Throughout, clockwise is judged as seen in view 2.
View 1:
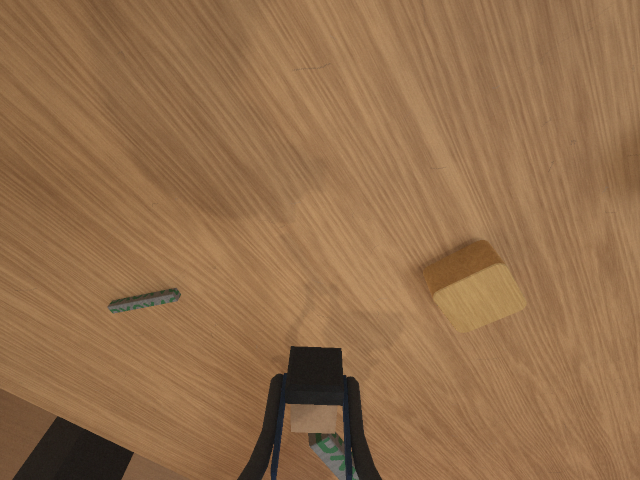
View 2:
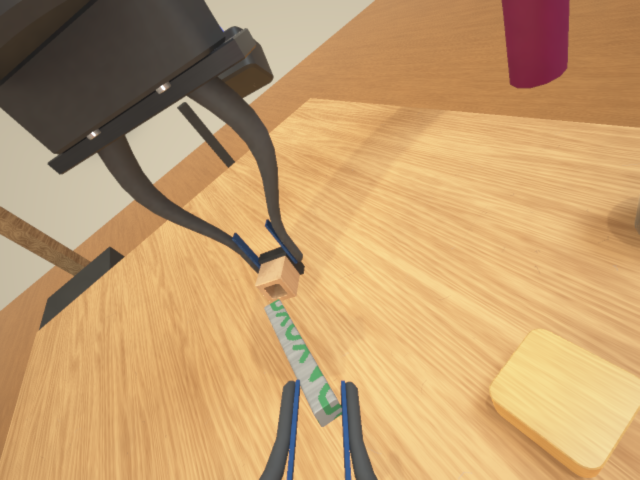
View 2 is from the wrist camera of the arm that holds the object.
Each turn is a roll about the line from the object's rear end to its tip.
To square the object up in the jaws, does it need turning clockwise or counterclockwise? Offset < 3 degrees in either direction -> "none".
clockwise
